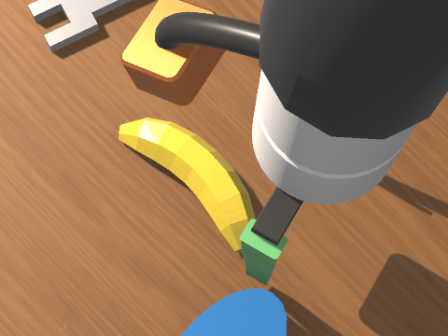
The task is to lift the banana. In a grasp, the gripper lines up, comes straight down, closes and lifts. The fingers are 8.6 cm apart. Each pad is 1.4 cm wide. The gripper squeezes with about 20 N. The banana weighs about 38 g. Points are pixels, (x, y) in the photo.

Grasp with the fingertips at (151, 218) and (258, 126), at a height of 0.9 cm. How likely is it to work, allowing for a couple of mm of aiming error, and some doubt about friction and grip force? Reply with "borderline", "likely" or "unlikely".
likely
